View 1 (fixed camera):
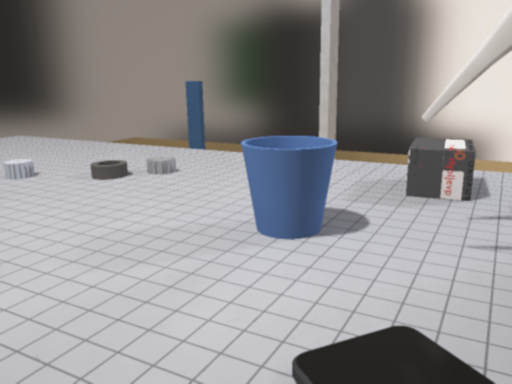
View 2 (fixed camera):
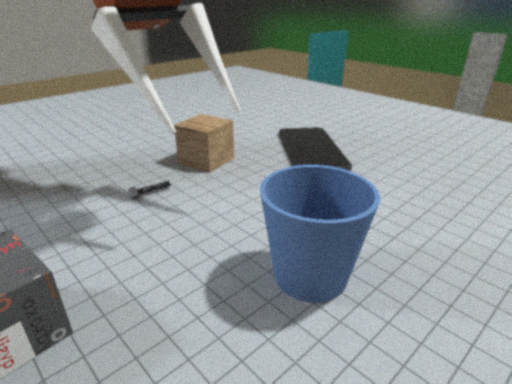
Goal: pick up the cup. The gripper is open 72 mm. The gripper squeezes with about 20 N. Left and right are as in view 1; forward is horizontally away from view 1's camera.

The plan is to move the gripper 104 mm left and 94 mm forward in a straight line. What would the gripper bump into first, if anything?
Nothing
